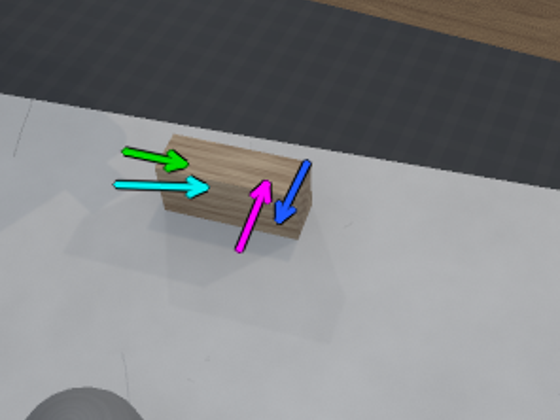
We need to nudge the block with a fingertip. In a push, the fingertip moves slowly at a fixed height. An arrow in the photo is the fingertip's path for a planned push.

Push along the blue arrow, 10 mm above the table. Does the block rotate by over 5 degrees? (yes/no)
yes
